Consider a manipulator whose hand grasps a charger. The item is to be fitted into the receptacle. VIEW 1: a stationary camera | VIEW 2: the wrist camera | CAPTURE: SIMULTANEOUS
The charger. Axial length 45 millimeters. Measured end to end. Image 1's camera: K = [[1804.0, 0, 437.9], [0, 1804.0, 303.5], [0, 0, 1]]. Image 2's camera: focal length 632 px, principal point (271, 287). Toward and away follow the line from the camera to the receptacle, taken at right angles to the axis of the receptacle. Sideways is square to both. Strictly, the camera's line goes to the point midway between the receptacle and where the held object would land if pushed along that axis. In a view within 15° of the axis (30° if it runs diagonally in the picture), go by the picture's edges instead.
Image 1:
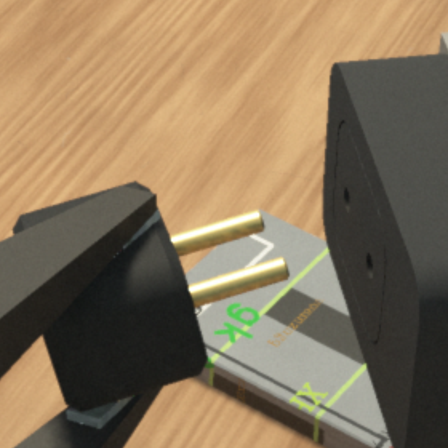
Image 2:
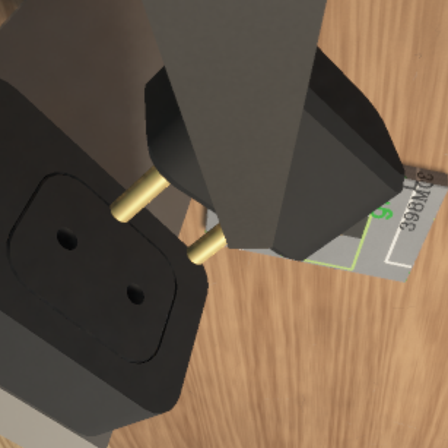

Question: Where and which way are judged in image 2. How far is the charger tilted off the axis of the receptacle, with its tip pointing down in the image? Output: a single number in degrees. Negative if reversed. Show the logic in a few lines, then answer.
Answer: Tip at (157, 236)
30 mm back along its center line: (268, 143)
If it were straight, that would be at (276, 170)
The difference has a component of 27.8 px up in the image
At about 5.84 px/mm, that's 27.8 / 5.84 = 4.8 mm
Its back end leans asin(4.8 / 30) = 9° that way, so its tip points down in the image
=> 9
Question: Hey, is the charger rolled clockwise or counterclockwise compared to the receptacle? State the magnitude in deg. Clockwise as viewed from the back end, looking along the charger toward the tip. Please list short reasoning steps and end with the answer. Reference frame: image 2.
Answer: Across its tip, its midline runs from (108, 208) to (200, 261)
Matched to the receptacle, that would run from (110, 200) to (200, 269)
So it's rolled about 13° counterclockwise
=> counterclockwise, 13 degrees
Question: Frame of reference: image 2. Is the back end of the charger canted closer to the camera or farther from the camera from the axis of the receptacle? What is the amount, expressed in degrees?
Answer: farther, 6 degrees
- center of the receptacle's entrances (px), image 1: (358, 232)
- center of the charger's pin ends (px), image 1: (274, 243)
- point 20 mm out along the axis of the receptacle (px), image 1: (253, 243)
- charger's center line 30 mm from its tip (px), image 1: (119, 290)
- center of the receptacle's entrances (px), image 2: (102, 267)
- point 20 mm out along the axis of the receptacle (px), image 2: (169, 230)
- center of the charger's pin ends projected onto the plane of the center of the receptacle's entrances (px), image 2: (105, 265)
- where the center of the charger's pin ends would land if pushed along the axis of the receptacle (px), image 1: (357, 234)
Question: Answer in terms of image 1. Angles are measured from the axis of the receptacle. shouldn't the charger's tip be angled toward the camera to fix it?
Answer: no
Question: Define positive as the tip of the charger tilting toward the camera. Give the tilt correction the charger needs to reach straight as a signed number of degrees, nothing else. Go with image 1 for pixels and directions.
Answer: -3
